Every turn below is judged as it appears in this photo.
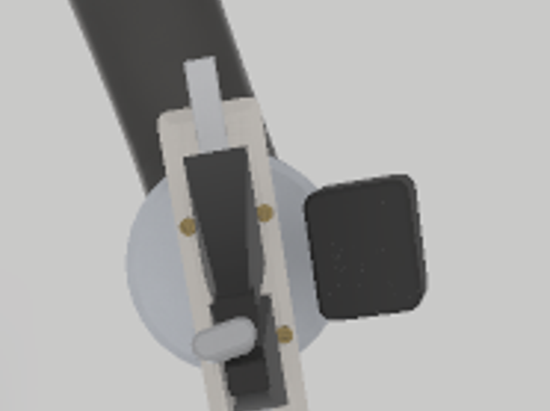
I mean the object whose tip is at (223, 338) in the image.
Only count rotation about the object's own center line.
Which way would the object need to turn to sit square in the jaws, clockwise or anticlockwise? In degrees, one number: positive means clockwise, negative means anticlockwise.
9
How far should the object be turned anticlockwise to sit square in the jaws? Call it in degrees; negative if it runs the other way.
-9
